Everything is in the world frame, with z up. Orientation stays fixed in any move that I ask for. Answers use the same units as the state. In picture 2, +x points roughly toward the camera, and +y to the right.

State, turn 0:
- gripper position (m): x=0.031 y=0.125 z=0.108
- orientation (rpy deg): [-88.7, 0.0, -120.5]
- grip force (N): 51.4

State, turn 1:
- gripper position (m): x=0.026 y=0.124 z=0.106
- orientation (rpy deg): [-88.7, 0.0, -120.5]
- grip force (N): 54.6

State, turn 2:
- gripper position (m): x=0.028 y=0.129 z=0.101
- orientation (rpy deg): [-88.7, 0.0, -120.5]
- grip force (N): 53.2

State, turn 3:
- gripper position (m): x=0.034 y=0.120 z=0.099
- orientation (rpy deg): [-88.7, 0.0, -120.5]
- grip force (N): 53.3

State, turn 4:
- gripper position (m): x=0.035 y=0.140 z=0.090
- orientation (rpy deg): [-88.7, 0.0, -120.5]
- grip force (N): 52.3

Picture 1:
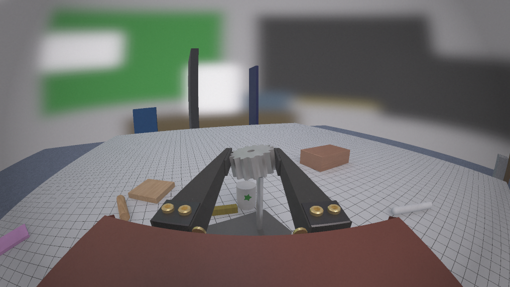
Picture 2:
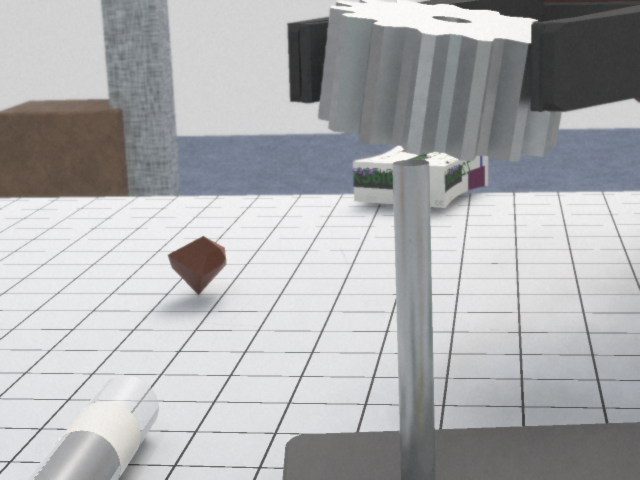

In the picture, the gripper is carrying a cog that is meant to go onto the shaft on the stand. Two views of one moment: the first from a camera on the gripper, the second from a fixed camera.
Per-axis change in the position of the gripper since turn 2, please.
x=0.007 y=0.011 z=-0.011

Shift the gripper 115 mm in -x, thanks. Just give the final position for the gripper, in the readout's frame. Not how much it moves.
x=-0.080 y=0.140 z=0.090
